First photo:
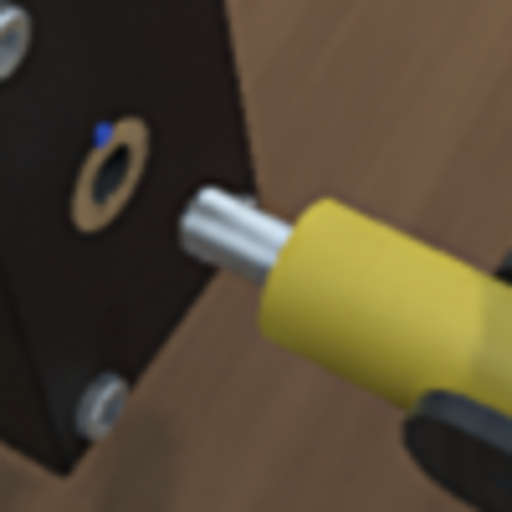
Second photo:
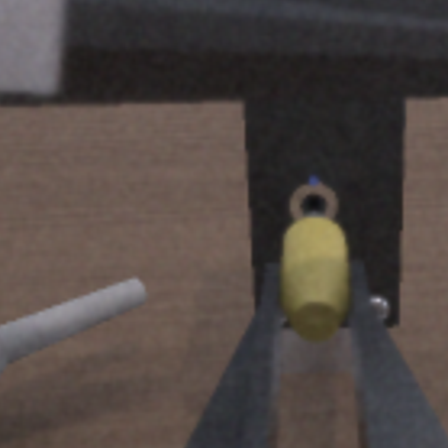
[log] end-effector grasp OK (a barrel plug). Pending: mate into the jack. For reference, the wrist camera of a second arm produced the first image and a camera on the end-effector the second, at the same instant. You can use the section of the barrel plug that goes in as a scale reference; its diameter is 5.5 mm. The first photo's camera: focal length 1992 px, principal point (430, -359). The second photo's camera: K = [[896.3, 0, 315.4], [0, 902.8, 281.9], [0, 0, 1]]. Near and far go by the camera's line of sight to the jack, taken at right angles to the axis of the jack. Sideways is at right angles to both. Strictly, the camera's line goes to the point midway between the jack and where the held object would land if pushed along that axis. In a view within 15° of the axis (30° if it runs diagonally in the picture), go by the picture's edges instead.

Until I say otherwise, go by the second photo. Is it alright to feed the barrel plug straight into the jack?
Yes. It's lined up and straight, so push it straight in.
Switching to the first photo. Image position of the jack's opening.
(110, 174)
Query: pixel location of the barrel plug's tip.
(192, 215)
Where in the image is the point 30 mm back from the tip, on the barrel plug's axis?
(500, 369)
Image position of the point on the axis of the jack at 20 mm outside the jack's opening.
(302, 270)
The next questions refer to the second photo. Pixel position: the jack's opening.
(313, 205)
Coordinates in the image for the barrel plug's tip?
(314, 222)
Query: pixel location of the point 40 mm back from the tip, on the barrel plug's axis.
(315, 320)
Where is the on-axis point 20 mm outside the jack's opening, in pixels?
(314, 246)
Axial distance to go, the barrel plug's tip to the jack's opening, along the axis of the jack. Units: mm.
8.8 mm
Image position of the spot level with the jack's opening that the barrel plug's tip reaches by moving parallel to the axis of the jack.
(313, 205)
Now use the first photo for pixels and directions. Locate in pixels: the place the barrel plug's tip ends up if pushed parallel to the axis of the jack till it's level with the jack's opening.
(110, 174)
